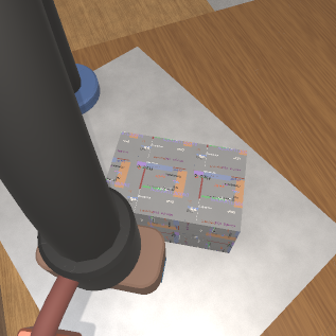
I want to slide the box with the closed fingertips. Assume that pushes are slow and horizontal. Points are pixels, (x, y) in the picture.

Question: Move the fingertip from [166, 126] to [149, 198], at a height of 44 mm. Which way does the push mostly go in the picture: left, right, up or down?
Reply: down

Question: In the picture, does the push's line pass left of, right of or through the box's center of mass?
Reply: Left of it

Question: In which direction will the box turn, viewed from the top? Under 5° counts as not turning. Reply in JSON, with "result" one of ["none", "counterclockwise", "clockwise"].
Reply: {"result": "counterclockwise"}
